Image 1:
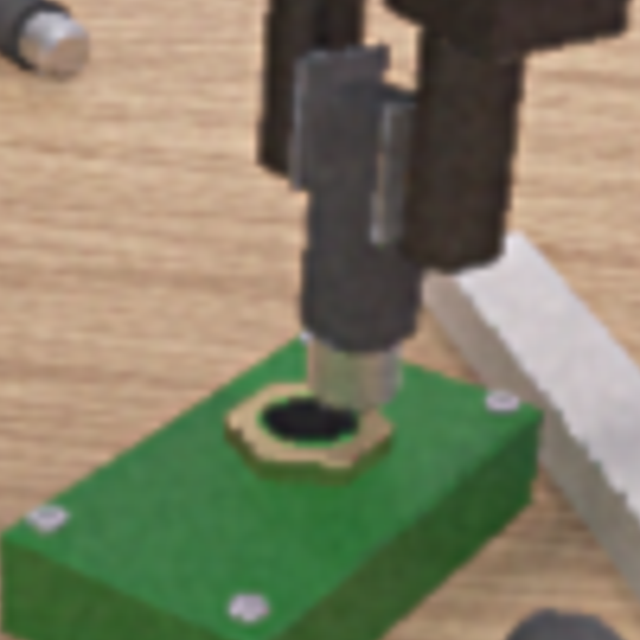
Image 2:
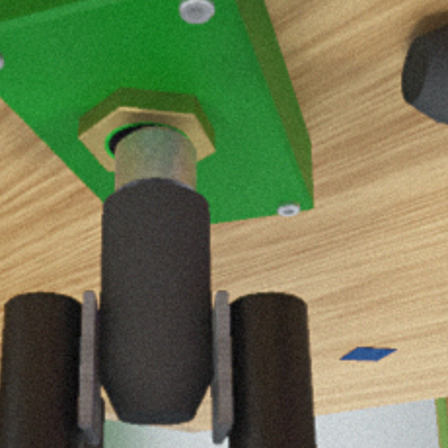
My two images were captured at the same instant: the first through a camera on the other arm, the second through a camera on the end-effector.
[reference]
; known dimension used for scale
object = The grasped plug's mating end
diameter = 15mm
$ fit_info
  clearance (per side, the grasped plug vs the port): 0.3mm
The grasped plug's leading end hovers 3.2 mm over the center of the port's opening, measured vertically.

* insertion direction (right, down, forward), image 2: [0.01, -0.96, 0.29]
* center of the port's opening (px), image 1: x=309, y=420
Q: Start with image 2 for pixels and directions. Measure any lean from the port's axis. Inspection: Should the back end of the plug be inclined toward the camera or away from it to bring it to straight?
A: The back end should be inclined 2° away from the camera.
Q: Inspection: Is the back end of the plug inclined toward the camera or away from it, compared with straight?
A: The back end is inclined 2° toward the camera.
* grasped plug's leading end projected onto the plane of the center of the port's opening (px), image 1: x=349, y=413
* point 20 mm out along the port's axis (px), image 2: x=145, y=240
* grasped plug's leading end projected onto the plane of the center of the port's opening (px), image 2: x=156, y=127
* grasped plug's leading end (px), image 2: x=155, y=142
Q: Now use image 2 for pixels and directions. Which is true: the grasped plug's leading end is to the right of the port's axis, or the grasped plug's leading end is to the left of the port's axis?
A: right
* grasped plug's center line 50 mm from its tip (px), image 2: x=155, y=405
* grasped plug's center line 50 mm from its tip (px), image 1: x=377, y=109
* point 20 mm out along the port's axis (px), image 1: x=315, y=310
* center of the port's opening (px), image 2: x=147, y=146
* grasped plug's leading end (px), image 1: x=350, y=396
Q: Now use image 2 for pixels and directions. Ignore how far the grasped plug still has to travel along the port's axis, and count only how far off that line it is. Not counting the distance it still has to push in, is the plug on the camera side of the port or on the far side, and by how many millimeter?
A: On the camera side, 6.8 mm.
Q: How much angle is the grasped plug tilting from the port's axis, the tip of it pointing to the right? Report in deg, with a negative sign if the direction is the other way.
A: -1
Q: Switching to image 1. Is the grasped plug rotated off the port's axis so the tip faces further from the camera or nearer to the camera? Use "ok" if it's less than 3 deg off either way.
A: ok
